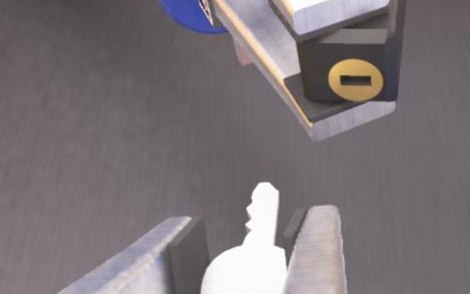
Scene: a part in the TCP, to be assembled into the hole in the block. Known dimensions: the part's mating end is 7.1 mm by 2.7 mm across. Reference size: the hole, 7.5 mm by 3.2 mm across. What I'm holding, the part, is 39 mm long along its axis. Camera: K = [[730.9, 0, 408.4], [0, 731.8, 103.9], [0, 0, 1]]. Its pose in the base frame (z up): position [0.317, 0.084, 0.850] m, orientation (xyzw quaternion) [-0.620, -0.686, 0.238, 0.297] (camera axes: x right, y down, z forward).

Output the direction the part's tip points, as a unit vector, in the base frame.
[-0.99, -0.10, -0.11]

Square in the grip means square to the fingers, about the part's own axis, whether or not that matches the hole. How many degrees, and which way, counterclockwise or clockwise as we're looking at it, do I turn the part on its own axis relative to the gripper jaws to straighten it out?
6 degrees counterclockwise

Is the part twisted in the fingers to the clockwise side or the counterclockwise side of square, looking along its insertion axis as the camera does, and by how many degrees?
the clockwise side, 6 degrees

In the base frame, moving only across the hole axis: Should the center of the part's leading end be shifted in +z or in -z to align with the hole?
+z

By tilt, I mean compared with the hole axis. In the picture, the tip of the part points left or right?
left

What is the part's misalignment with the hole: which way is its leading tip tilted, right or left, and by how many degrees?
Left, 5 degrees

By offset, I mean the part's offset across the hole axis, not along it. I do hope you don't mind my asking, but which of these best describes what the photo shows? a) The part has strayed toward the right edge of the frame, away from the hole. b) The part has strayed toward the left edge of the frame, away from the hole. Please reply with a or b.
b

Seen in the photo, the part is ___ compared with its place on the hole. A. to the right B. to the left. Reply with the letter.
B

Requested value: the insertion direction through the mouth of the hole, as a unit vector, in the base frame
[-1.00, 0.00, -0.05]

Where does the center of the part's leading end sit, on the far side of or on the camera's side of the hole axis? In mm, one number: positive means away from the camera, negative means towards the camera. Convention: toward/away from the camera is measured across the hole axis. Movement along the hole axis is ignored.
22

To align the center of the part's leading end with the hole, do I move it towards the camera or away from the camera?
towards

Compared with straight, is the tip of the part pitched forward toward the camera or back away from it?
The tip is pitched back away from the camera.

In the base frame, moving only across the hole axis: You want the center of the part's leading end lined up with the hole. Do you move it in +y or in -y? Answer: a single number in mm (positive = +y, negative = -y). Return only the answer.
18

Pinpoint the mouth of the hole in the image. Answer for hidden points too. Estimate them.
[355, 80]

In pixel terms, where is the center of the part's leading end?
[264, 186]

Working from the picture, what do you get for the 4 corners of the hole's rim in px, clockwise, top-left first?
[339, 75], [370, 75], [371, 85], [340, 85]

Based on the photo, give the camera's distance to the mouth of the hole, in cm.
17.5 cm

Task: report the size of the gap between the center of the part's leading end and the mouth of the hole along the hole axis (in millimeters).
19 mm

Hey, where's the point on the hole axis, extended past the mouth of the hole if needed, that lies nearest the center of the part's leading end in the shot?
[346, 136]

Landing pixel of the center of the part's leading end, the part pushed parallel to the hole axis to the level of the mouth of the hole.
[278, 131]
